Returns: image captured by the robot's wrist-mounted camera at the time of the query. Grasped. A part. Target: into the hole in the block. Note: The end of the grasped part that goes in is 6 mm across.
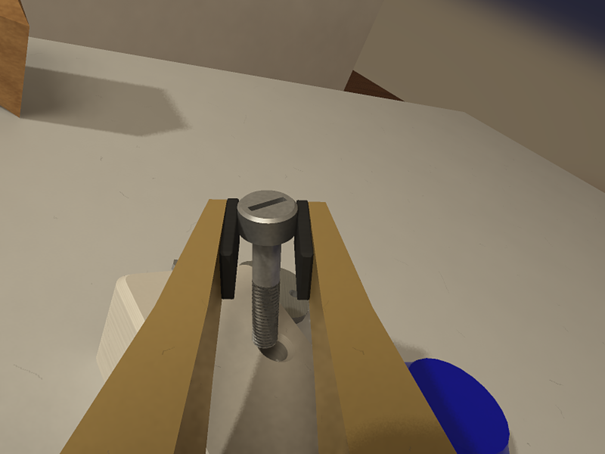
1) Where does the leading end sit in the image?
(264, 339)
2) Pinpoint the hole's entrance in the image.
(275, 345)
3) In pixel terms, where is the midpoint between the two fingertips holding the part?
(267, 220)
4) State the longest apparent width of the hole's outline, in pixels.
30 px
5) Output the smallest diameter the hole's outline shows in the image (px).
20 px
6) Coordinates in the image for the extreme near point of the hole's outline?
(271, 355)
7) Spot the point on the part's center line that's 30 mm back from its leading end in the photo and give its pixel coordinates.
(267, 233)
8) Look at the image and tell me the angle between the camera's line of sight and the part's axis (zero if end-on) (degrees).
42°
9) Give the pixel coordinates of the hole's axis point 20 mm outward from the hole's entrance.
(308, 281)
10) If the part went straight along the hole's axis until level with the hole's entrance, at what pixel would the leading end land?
(263, 342)
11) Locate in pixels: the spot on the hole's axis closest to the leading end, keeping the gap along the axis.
(277, 342)
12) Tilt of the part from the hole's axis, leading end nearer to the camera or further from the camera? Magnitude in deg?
Further, 10°
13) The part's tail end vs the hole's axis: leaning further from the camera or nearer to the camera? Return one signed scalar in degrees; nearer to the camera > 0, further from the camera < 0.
+10
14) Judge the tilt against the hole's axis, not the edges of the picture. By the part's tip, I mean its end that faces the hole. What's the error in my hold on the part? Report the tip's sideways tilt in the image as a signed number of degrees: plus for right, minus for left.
17°
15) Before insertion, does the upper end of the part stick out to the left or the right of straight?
left
